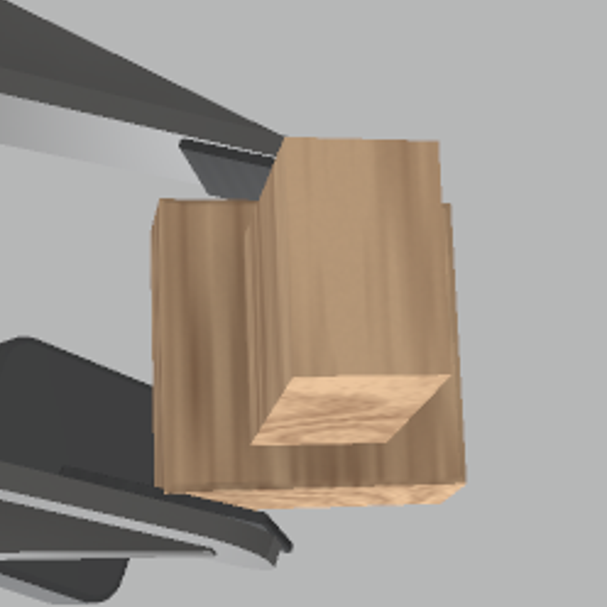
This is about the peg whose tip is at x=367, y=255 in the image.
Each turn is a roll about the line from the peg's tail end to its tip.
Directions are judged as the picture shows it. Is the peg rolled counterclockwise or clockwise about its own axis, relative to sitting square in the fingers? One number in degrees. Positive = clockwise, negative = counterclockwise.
-19
